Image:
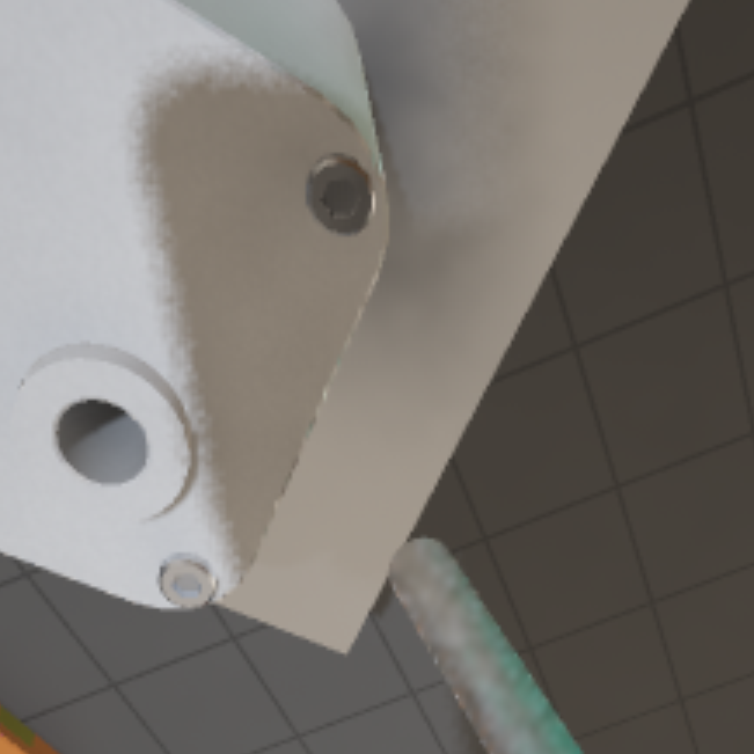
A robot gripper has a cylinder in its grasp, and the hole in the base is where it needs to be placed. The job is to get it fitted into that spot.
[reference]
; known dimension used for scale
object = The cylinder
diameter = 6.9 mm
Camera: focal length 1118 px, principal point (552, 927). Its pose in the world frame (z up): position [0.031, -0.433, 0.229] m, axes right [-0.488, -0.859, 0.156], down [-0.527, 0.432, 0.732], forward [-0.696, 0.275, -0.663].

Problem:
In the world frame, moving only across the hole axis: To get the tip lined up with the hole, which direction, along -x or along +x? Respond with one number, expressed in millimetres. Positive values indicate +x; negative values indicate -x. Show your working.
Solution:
Move right ≈ -30.1 mm, along [-0.66, -0.75, 0.00]
Move farther from the camera ≈ -8.5 mm, along [-0.75, 0.66, 0.00]
x: -30.1 × -0.66 + -8.5 × -0.75 = 26.2 mm
So: 26.2
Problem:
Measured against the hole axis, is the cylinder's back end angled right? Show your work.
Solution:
Tip at (420, 569)
20 mm back along its center line: (488, 679)
If it were straight, that would be at (437, 683)
The difference has a component of 51.3 px right
At about 10.8 px/mm, that's 51.3 / 10.8 = 4.7 mm
Its back end leans asin(4.7 / 20) = 14° that way, so its tip points left
So: Yes
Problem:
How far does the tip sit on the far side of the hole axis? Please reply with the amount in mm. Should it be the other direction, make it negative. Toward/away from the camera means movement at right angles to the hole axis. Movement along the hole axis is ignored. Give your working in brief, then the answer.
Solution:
Tip at (420, 569), hole at (102, 445)
Gap along the axis ≈ 1.0 mm
Pushed straight in, it lands at (419, 564)
Its miss has a component of 82.1 px farther from the camera
Scale that way ≈ 9.69 px/mm
Offset = 82.1 / 9.69 = 8.5 mm
So: 8.5
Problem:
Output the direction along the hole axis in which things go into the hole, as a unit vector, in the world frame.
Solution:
[0.00, 0.00, -1.00]
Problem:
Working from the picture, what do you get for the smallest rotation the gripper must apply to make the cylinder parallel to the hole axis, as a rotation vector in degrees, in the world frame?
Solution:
[-11, 8, 0]
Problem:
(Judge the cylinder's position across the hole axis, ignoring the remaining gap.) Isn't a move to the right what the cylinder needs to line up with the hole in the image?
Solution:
No
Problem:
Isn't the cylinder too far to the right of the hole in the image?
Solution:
Yes
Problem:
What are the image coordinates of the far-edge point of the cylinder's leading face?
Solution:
(417, 599)
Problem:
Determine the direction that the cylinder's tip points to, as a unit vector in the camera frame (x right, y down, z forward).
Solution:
[-0.39, -0.70, 0.60]
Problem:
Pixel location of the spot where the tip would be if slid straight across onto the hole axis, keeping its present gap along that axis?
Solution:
(100, 450)
